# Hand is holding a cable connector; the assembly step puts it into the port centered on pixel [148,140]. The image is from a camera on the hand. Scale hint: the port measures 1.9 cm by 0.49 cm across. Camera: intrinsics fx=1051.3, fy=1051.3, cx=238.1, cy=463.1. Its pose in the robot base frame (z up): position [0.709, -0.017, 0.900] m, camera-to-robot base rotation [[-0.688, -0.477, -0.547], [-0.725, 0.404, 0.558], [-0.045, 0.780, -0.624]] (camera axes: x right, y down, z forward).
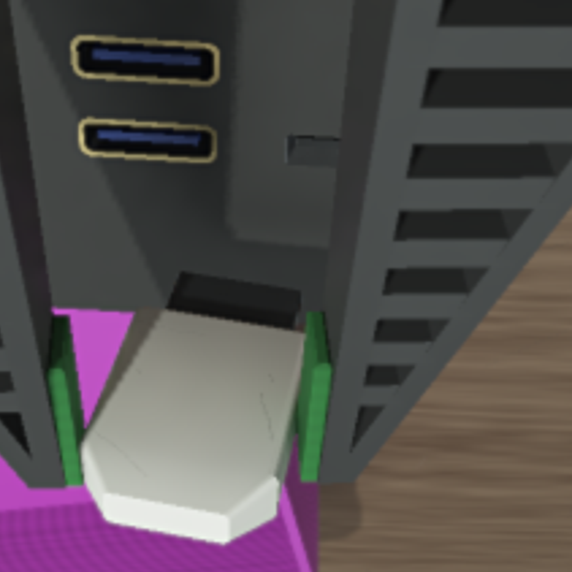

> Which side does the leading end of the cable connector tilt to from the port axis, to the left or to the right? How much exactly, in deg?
9.7 degrees right

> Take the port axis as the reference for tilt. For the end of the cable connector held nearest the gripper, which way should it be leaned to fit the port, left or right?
right

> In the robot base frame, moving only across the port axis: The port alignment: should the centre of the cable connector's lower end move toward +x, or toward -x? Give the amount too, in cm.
1.9 cm +x

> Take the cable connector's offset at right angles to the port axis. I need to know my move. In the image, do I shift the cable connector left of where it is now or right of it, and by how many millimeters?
Left of it, 16 mm

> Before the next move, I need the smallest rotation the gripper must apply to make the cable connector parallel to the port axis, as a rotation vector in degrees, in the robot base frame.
[6, -8, 0]

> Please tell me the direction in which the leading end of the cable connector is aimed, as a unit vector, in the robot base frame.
[-0.13, -0.10, -0.99]

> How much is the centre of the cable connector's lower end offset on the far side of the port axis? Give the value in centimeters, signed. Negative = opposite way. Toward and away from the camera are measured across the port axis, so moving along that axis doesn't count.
1.1

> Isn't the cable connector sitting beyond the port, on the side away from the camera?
Yes

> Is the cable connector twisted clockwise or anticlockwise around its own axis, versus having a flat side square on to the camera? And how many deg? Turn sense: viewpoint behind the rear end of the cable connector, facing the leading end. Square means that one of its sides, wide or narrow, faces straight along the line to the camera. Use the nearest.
12.3 degrees anticlockwise

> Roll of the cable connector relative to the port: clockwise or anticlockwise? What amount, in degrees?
1.2 degrees anticlockwise

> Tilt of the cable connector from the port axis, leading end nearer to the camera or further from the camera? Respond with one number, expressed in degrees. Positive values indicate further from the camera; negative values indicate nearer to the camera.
0.3

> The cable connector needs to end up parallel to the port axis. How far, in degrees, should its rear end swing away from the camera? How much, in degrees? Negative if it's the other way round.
0.3

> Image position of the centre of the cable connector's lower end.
(240, 290)

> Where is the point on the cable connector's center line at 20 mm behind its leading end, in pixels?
(208, 386)

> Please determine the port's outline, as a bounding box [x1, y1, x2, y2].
[83, 122, 212, 158]

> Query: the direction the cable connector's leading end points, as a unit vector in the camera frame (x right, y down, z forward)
[0.21, -0.75, 0.63]

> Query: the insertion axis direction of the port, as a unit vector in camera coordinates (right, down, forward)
[0.05, -0.78, 0.62]

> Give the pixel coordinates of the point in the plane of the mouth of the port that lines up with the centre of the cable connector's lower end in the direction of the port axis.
(245, 213)

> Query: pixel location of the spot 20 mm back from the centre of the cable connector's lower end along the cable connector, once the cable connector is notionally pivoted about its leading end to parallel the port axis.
(233, 391)

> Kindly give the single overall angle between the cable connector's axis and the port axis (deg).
9.7
